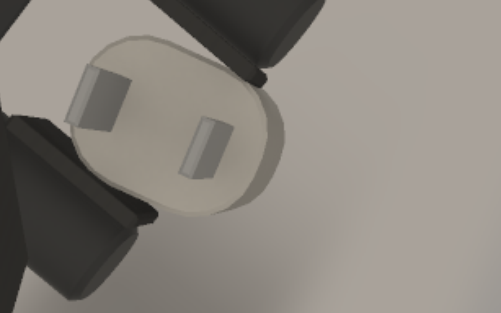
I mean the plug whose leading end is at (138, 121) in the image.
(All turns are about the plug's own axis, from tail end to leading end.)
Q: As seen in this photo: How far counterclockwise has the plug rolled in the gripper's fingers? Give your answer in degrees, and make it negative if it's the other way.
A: 16

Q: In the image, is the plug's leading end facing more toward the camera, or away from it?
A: Toward

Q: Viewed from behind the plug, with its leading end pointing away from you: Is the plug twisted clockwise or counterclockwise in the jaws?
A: Clockwise
